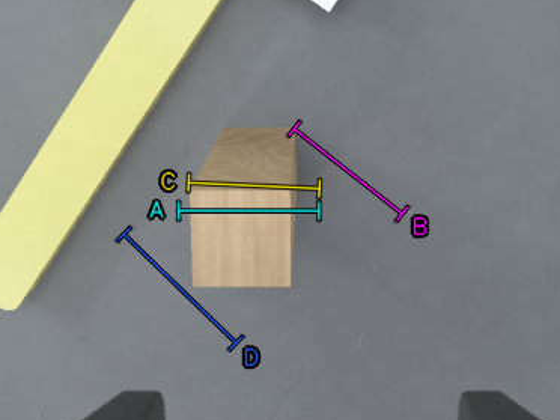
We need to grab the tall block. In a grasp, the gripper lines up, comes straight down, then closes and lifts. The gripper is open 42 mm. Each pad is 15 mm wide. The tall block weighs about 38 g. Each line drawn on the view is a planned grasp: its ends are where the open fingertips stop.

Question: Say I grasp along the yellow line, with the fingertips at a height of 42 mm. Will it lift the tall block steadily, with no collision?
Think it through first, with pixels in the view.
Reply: Open fingertips: (188, 182) and (319, 188)
Way in: clear.
The fingers overlap it by 45 mm from their tips.
Width at the pads: 26 mm
Once gripped, the pads press on it head-on.
Weight: about 38 g
Center of mass: (252, 195), 3 mm horizontally from the middle of where it's gripped
The pads can hold that.
Answer: Yes
